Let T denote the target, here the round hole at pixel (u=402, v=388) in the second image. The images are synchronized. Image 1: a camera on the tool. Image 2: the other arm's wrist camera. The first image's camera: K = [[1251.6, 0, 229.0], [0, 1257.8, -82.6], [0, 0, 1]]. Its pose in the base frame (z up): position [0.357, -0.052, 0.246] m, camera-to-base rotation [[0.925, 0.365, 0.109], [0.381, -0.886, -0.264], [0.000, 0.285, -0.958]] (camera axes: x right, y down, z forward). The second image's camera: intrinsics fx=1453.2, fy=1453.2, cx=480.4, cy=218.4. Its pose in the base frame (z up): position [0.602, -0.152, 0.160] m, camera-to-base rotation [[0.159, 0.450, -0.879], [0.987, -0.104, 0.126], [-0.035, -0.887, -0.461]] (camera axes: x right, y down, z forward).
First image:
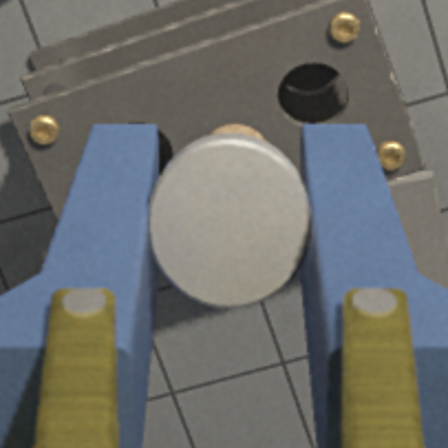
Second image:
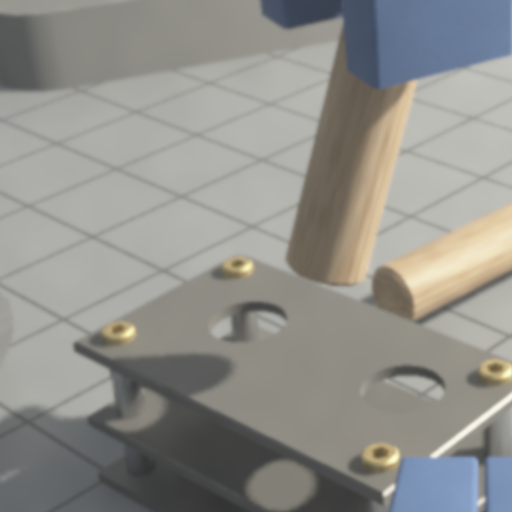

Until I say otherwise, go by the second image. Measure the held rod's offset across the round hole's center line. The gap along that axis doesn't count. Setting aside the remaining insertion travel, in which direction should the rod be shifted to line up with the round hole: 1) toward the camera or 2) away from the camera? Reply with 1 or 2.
1
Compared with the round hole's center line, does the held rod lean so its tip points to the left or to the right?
left
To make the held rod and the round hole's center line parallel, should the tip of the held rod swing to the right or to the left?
right
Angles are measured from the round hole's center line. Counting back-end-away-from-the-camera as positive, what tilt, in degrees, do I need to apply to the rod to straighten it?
-10 degrees
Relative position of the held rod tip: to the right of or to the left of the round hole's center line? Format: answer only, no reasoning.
left
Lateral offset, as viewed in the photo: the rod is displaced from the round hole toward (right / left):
Left
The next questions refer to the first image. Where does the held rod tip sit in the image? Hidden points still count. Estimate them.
[234, 161]
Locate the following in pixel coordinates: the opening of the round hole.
[313, 95]
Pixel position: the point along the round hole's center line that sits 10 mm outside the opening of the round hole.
[316, 119]
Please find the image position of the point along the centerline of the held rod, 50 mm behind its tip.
[230, 204]
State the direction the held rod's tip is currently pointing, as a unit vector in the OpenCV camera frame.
[0.02, 0.07, 1.00]
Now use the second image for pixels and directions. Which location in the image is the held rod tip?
[323, 272]
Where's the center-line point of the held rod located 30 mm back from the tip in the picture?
[369, 94]
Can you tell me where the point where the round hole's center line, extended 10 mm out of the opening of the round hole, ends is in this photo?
[399, 335]
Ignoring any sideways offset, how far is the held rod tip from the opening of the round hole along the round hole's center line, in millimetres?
16 mm
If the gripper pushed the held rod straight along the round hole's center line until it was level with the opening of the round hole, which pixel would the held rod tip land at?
[332, 357]
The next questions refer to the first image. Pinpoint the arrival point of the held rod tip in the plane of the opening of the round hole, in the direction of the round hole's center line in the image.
[234, 121]
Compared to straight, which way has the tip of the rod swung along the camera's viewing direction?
Away from the camera
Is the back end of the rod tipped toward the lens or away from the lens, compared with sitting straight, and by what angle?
Toward the lens, 21°
